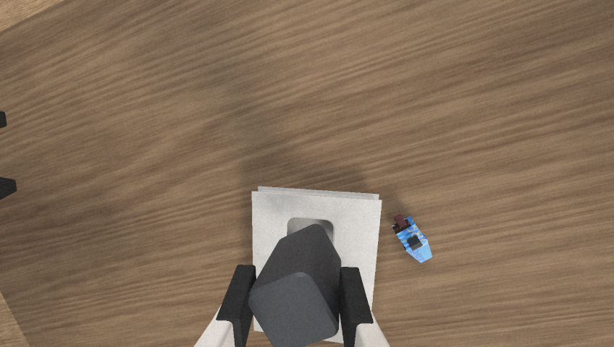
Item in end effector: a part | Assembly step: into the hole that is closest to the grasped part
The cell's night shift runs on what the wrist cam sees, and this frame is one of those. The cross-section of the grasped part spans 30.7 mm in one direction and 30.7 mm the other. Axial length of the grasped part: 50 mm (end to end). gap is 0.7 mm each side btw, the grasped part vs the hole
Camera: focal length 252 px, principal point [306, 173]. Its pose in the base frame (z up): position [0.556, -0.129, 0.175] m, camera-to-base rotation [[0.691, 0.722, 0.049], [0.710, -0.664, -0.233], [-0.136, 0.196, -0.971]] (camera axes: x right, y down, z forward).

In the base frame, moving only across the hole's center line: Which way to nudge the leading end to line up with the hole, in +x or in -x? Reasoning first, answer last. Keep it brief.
Move right ≈ -1.9 mm, along [0.85, 0.53, 0.00]
Move away from the camera ≈ 5.4 mm, along [0.53, -0.85, 0.00]
x: -1.9 × 0.85 + 5.4 × 0.53 = 1.2 mm
=> +x
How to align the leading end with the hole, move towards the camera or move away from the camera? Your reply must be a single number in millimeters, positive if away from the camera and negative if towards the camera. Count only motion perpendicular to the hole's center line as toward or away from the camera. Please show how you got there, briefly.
Leading end at [309, 252], hole at [309, 240]
Gap along the axis ≈ 24.6 mm
Pushed straight in, it lands at [313, 234]
Its miss has a component of 7.2 px towards the camera
Scale that way ≈ 1.34 px/mm
Offset = 7.2 / 1.34 = 5.4 mm
=> 5.4
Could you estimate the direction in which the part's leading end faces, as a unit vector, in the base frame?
[0.01, 0.01, -1.00]
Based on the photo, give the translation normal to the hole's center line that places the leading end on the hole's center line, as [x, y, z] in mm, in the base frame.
[1.3, -5.5, 0.0]
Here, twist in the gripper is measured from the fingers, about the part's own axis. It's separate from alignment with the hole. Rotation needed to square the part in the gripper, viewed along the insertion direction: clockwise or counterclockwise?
Clockwise
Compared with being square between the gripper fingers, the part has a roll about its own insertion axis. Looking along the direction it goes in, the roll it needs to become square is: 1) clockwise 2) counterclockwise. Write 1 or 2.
1
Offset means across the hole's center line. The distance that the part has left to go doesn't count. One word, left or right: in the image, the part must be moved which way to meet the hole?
left
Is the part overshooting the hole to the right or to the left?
right
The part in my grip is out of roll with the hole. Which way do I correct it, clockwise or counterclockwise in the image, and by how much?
Clockwise, by 31°.
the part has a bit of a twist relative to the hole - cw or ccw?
ccw
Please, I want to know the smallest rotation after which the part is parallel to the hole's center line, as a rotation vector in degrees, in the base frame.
[-1, 1, 0]
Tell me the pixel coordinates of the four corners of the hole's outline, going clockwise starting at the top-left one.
[286, 217], [334, 220], [331, 264], [286, 259]
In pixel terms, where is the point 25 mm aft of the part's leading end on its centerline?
[301, 278]
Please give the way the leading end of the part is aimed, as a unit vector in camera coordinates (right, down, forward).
[0.15, -0.19, 0.97]
